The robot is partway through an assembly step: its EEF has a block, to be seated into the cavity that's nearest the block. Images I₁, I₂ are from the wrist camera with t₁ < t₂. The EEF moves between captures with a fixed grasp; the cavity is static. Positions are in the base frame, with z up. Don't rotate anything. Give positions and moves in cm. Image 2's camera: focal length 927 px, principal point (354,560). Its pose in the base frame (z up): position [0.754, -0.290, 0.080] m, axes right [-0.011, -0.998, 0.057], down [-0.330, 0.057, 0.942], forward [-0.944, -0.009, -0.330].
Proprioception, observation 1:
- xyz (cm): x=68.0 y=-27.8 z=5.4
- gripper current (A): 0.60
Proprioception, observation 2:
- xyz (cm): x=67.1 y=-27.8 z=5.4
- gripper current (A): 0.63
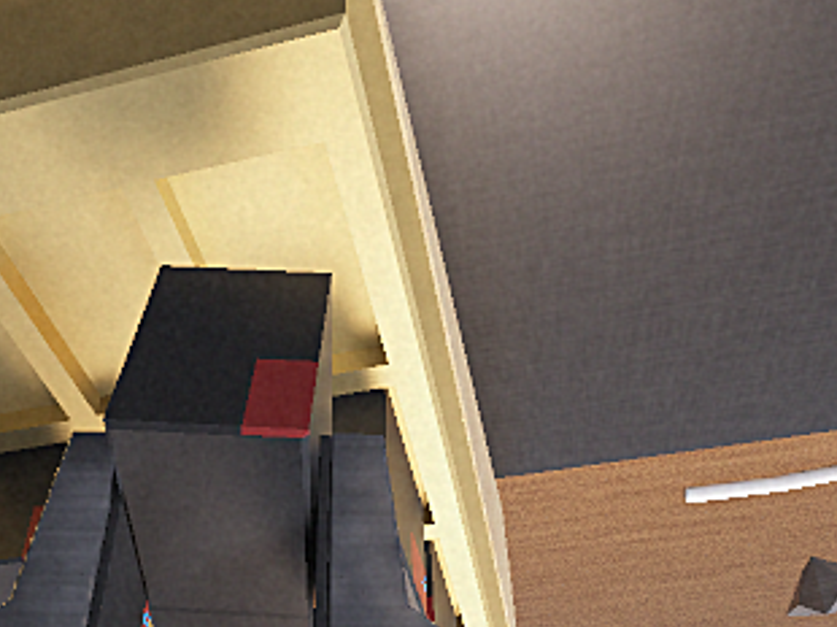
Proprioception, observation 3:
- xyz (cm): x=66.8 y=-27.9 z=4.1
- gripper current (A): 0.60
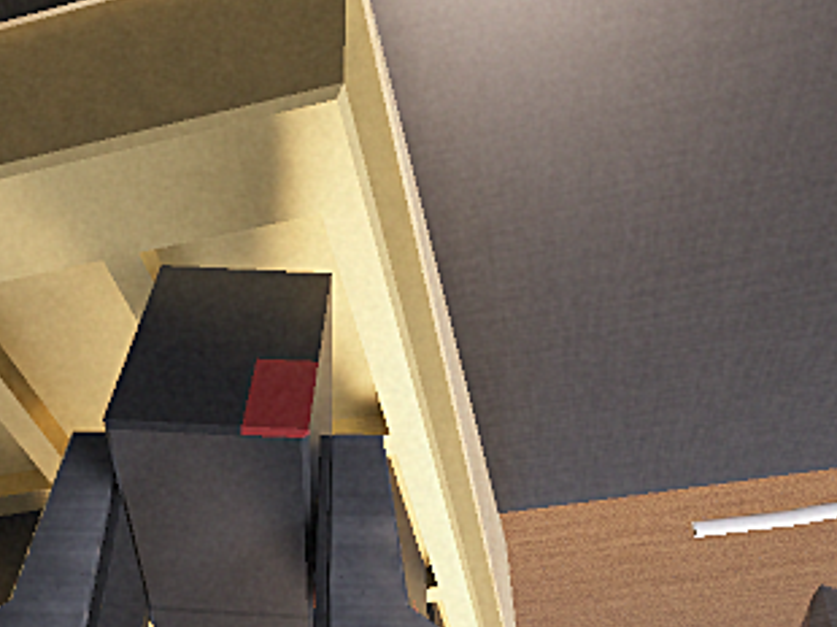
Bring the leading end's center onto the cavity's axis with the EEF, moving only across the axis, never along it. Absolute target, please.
x=66.4 y=-28.0 z=4.2
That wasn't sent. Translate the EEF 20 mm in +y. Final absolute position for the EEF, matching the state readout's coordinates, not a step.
x=66.8 y=-25.9 z=4.1
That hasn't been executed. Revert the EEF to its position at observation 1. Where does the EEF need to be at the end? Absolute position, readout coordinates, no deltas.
x=68.0 y=-27.8 z=5.4
